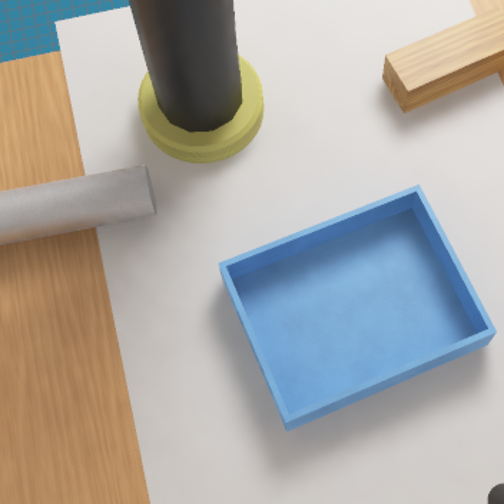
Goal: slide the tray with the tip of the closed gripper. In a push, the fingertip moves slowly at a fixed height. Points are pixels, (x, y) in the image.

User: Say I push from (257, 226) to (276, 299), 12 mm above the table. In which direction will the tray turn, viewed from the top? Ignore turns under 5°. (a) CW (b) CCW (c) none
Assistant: b
